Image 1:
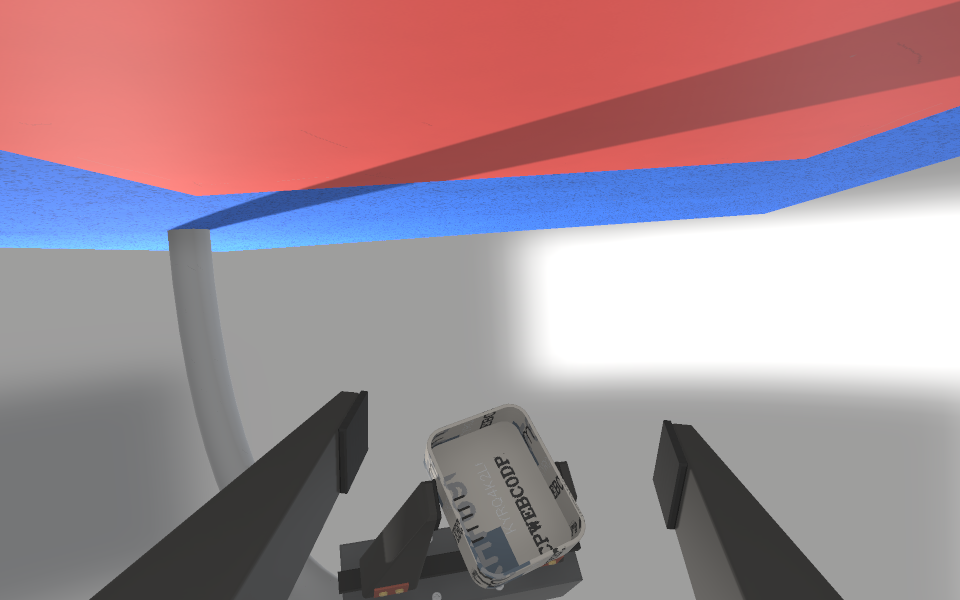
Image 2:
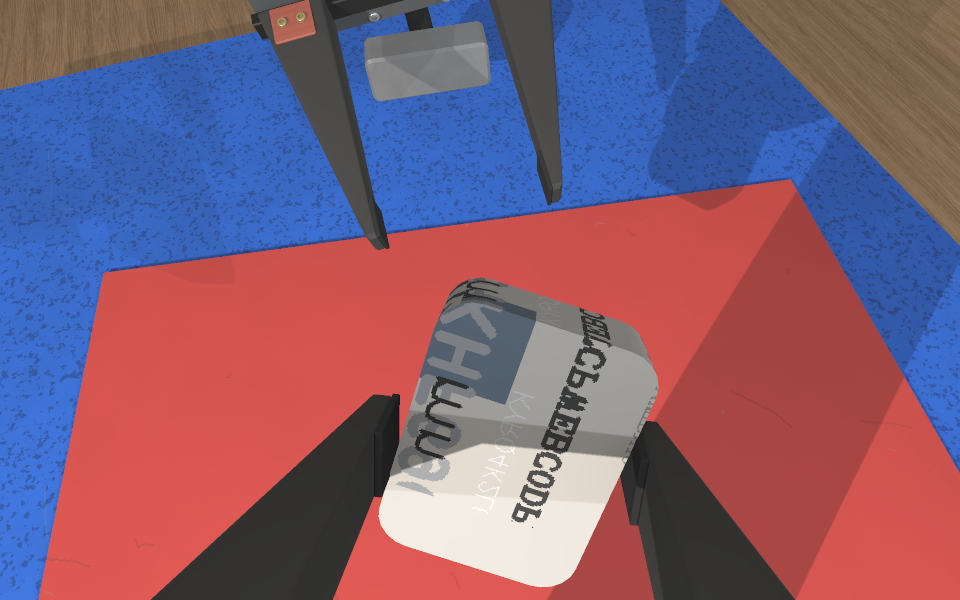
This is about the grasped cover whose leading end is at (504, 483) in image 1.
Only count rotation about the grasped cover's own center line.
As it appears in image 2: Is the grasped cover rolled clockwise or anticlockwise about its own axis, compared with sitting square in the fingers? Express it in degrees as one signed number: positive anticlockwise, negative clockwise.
-14

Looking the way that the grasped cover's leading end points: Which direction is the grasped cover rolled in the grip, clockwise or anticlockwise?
clockwise

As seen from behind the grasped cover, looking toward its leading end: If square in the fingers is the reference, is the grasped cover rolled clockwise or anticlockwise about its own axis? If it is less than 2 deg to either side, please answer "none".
clockwise

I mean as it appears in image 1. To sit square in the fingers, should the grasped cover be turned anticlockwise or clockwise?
clockwise
